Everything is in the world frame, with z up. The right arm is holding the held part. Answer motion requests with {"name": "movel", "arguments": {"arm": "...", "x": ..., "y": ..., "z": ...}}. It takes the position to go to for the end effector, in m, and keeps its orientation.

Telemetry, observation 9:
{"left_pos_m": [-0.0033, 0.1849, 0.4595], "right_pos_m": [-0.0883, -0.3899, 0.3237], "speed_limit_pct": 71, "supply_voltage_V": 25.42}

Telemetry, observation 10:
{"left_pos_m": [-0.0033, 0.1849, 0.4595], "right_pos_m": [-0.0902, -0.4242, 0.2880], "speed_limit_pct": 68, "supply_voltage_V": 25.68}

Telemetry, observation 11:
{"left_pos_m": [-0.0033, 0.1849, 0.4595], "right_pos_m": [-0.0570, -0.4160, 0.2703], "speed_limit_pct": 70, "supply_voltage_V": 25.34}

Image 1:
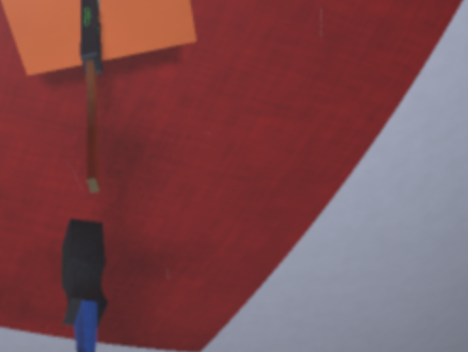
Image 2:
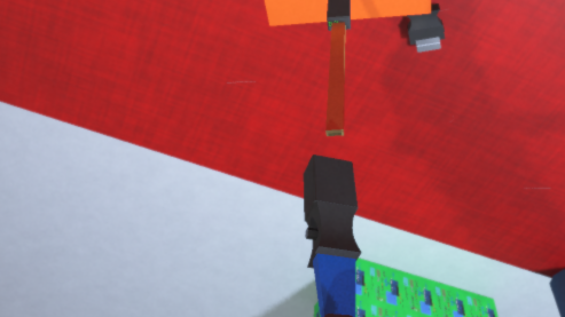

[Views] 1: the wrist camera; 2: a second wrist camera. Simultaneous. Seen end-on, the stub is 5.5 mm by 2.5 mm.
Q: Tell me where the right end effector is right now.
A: [-0.0570, -0.4160, 0.2703]
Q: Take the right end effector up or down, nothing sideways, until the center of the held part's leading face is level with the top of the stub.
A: {"name": "movel", "arguments": {"arm": "right", "x": -0.0570, "y": -0.4160, "z": 0.2539}}
